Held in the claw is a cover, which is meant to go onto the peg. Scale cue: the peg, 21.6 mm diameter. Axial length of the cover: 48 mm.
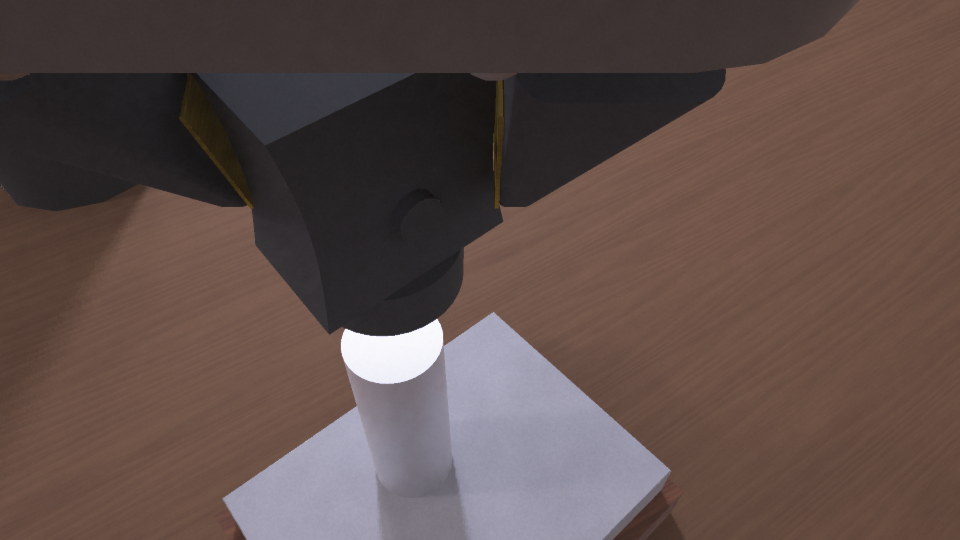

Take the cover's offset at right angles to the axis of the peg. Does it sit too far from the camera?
No.
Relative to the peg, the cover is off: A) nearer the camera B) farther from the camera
A
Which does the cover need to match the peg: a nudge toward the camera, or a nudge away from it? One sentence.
It needs a nudge away from the camera.
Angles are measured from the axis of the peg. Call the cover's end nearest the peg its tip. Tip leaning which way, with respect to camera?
Away from the camera.
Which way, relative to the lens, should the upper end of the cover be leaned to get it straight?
Away from the lens
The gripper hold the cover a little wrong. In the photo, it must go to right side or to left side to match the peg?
Left side
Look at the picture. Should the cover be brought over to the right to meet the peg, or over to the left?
left
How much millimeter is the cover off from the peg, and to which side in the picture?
1.5 mm to the right
